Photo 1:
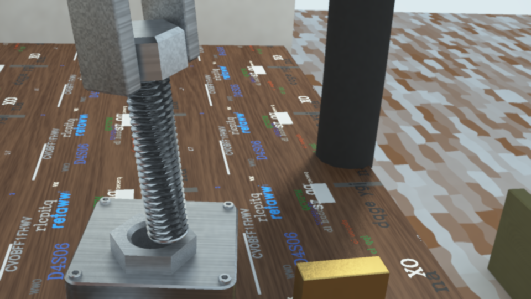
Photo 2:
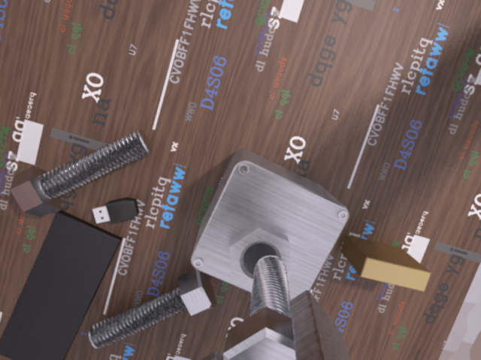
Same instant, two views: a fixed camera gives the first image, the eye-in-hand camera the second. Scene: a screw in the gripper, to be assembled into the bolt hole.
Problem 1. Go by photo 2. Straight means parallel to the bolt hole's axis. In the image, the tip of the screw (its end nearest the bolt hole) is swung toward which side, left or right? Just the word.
right
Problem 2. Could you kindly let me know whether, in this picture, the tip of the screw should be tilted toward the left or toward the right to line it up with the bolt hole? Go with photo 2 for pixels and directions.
The tip should be tilted toward the left.
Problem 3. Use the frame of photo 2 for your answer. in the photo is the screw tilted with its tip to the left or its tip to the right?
right
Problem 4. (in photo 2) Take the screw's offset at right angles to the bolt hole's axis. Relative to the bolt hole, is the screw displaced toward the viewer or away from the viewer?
Away from the viewer
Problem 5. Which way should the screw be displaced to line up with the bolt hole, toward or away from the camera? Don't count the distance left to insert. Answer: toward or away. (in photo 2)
toward
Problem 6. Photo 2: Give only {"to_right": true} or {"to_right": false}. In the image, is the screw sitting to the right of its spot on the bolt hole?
{"to_right": true}
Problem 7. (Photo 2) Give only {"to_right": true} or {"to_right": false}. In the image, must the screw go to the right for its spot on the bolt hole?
{"to_right": false}
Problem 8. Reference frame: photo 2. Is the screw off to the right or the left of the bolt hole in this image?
The right
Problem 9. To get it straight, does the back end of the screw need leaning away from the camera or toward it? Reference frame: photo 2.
Away from the camera
